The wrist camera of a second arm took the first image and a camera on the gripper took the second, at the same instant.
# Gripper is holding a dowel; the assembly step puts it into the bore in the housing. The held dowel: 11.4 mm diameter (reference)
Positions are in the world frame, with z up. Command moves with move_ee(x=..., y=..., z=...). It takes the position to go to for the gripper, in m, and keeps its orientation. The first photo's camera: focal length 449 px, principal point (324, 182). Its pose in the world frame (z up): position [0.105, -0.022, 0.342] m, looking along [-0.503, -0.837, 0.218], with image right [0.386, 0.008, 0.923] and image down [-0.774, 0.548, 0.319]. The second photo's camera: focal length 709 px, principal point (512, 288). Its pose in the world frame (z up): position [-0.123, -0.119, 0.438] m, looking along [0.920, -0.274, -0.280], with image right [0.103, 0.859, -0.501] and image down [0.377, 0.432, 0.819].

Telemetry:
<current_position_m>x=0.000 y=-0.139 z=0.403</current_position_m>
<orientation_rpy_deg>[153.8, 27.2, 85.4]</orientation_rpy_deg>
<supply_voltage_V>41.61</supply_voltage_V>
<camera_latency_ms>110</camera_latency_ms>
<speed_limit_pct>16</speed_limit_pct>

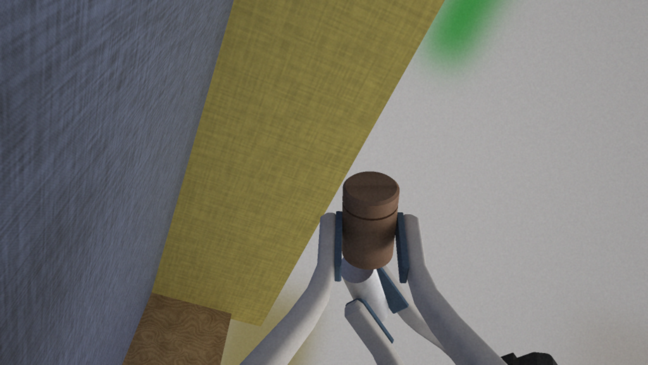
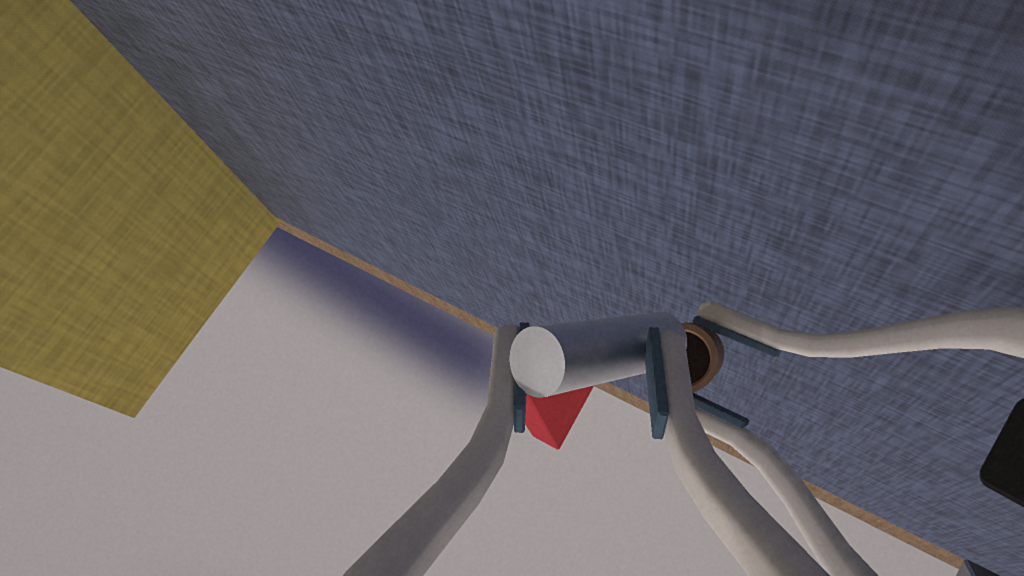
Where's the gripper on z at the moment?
0.403 m
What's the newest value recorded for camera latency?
110 ms
